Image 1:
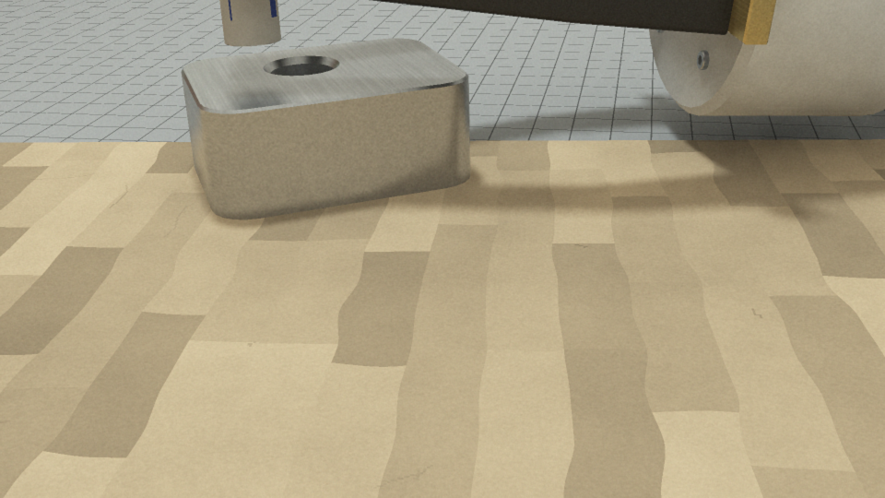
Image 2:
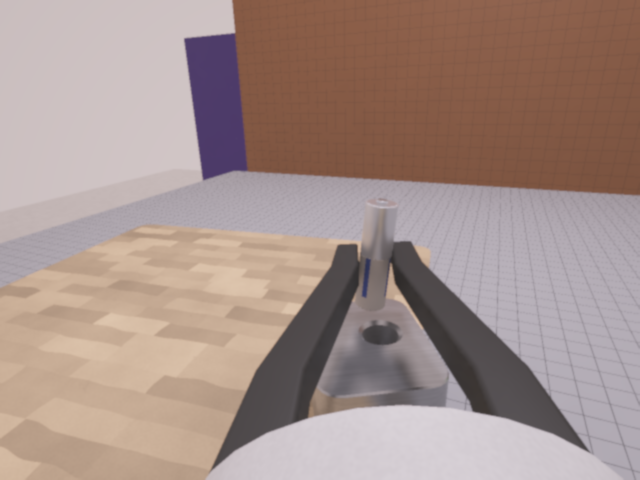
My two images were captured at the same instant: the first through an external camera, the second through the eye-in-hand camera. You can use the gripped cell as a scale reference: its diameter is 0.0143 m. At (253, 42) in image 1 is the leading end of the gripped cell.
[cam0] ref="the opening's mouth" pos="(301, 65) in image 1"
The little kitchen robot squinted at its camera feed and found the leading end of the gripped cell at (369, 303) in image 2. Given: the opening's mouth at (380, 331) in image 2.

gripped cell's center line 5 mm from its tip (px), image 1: (251, 22)
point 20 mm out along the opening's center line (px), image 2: (381, 293)
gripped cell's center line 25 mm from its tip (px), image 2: (375, 255)
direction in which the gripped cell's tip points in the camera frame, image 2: [-0.06, 0.93, 0.35]
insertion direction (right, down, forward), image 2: [0.03, 0.94, 0.35]
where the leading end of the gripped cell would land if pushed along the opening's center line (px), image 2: (369, 318)
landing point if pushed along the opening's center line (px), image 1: (256, 72)
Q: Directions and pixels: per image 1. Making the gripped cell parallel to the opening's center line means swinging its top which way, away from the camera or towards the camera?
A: towards
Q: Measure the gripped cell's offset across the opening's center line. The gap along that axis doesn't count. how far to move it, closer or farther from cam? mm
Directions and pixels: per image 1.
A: farther, 4 mm
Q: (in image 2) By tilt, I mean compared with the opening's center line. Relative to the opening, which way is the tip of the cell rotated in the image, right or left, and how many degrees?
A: Left, 5 degrees
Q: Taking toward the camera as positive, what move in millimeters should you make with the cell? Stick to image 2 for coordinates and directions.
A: 11 mm
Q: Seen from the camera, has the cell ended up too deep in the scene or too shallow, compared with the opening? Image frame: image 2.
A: Too deep
